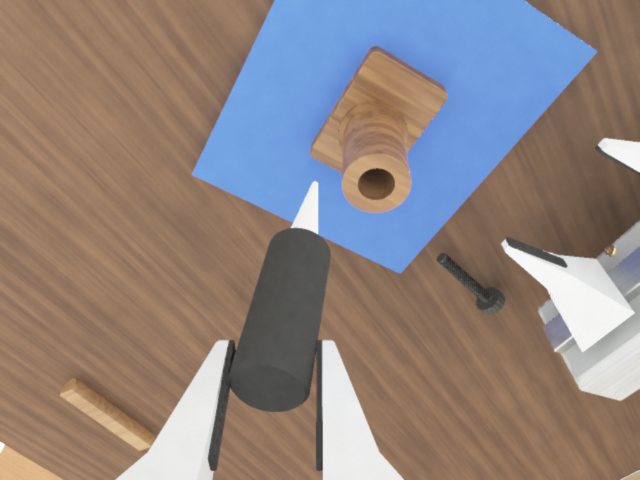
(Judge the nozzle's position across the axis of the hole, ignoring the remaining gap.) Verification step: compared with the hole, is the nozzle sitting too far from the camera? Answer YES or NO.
NO
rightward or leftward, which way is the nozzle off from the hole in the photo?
leftward
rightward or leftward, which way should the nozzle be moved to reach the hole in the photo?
rightward
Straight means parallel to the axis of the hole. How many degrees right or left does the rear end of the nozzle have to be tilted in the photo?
4° right.
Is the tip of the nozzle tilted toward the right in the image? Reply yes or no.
yes
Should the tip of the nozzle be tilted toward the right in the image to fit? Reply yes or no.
no
